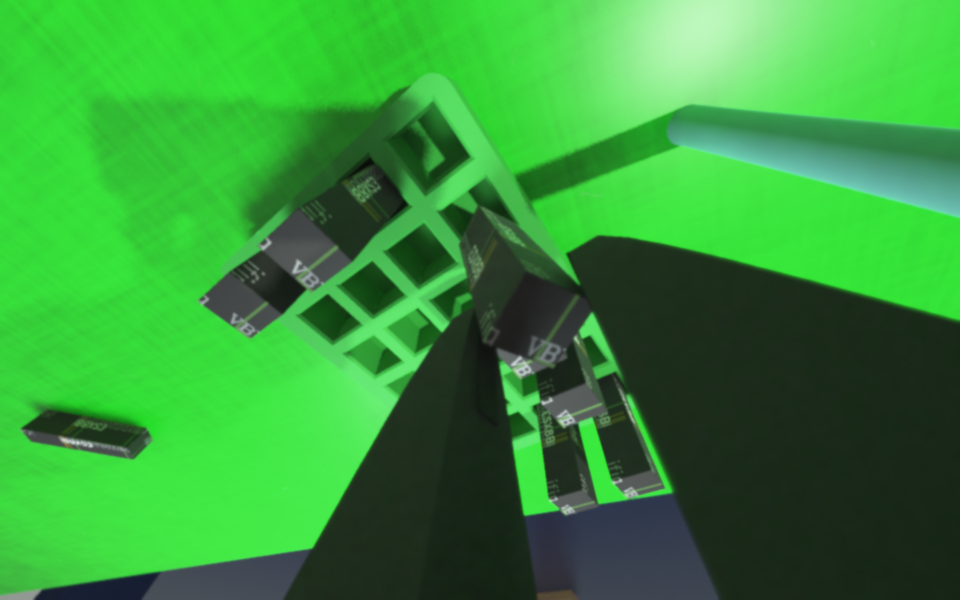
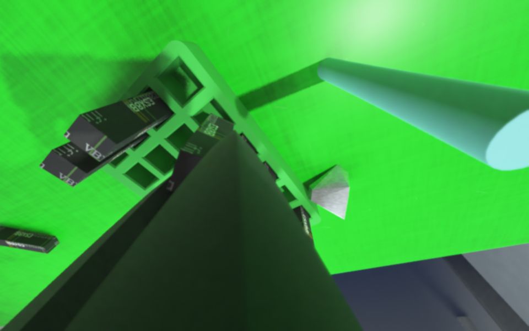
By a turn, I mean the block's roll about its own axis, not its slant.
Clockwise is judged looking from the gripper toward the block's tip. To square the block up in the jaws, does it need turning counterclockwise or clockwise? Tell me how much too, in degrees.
clockwise, 27 degrees
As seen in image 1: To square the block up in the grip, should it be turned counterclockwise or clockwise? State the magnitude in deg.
clockwise, 27 degrees
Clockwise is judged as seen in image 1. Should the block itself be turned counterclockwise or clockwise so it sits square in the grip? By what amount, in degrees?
clockwise, 27 degrees
